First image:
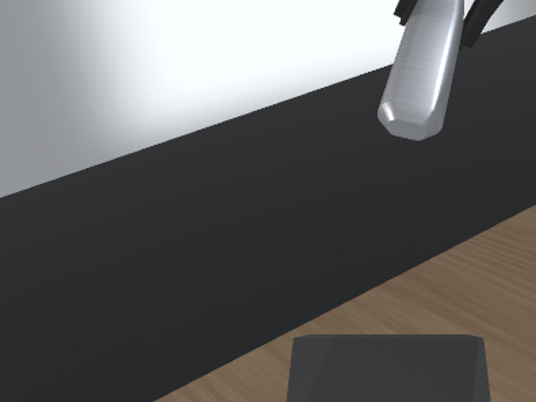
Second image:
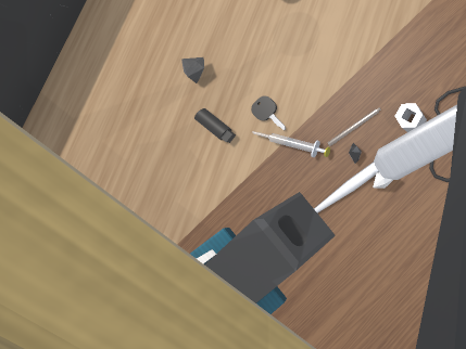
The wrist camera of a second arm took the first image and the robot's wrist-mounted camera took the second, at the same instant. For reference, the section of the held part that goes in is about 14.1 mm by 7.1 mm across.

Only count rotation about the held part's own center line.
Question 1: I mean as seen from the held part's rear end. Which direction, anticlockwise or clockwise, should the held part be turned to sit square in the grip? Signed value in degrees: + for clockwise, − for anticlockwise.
-14
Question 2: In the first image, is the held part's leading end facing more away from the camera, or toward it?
Toward
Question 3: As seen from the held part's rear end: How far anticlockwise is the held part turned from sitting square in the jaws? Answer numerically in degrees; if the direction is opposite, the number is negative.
-14
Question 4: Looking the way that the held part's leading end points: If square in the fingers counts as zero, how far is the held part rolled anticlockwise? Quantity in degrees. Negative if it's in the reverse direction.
-14
